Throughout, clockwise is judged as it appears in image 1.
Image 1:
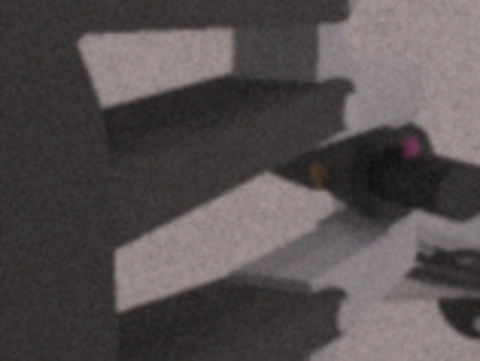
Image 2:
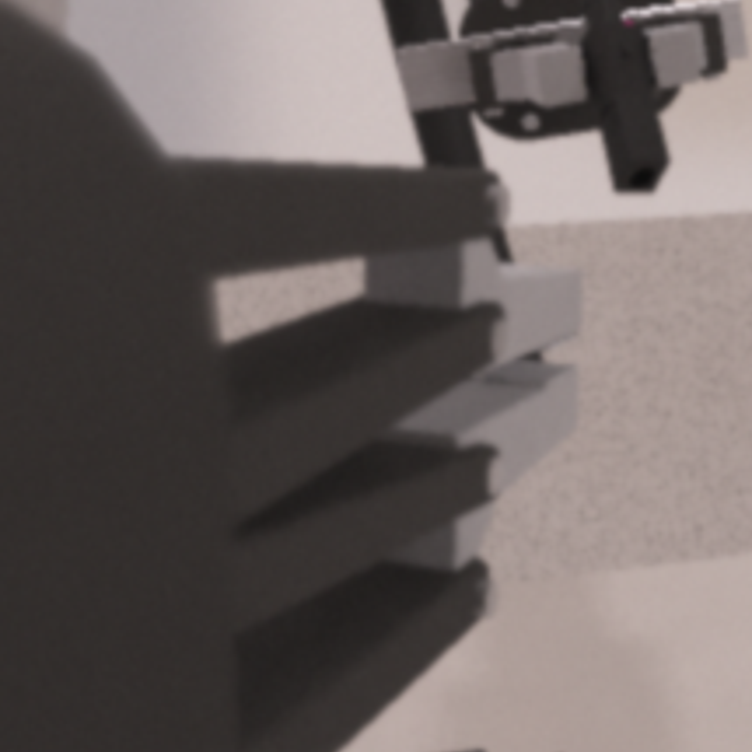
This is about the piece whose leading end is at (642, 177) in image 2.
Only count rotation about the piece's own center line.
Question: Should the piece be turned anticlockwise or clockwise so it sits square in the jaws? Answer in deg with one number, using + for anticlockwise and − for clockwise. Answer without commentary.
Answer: -17.5

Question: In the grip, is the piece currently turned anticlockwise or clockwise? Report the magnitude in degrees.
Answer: anticlockwise, 17.5°
